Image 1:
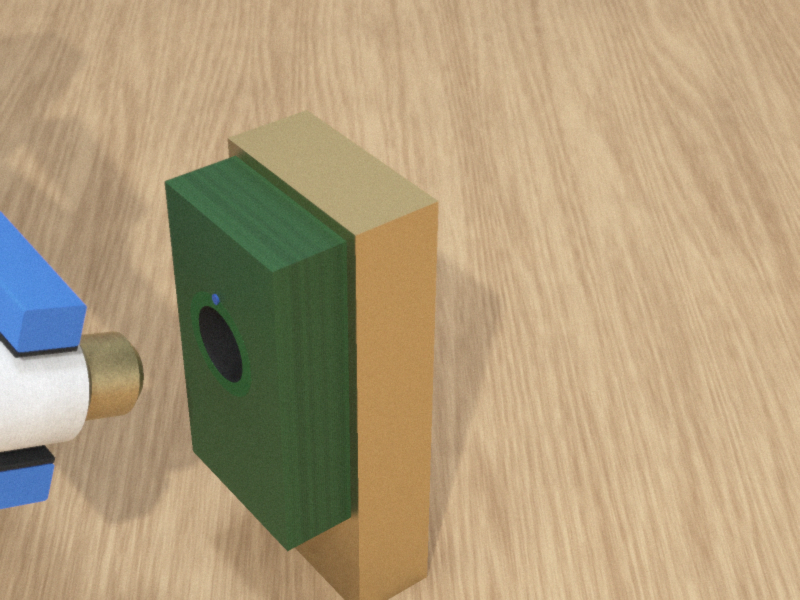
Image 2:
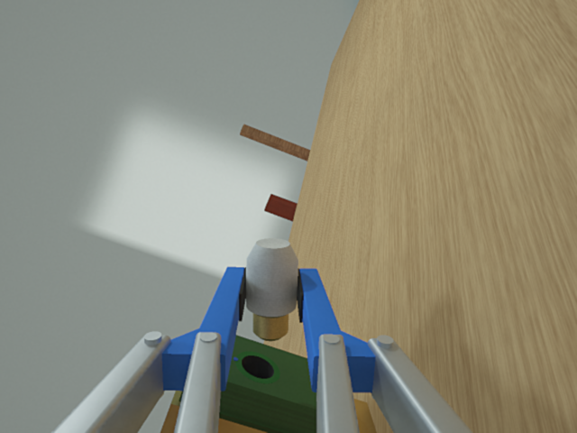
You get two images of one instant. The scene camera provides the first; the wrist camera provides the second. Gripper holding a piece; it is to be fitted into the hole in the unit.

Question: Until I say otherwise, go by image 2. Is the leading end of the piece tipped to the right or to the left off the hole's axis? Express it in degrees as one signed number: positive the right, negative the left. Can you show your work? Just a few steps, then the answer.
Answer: Leading end at [270, 334]
30 mm back along its center line: [272, 268]
If it were straight, that would be at [295, 273]
The difference has a component of 23.4 px to the left
At about 2.42 px/mm, that's 23.4 / 2.42 = 9.7 mm
Its tail end leans asin(9.7 / 30) = 19° that way, so its leading end points to the right
Answer: +19
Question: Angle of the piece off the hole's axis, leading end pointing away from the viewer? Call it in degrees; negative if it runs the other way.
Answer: +4
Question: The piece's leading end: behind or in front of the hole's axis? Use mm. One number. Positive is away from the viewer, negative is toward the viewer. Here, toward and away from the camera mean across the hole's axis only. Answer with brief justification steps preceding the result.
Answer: Image 2: leading end at [270, 334], hole at [257, 366]
Image 1: leading end at [128, 372], hole at [220, 344]
Let g be the gap along the axis, d the offset away from image 2's camera, and s the offset to the right in image 2
s ≈ -0.3 mm
In image 2 it looks 13.9 mm out along the axis: 0.84 g + 0.54 d = 13.9
In image 1 it looks 17.2 mm out along the axis: 0.93 g - 0.23 d + 0.3 s = 17.2
Solving: g = 18.0 mm, d = -2.3 mm
Answer: -2.3
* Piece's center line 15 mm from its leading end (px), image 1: [53, 381]
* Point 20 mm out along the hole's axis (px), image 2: [273, 328]
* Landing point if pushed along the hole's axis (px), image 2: [256, 369]
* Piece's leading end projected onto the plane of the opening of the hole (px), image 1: [213, 335]
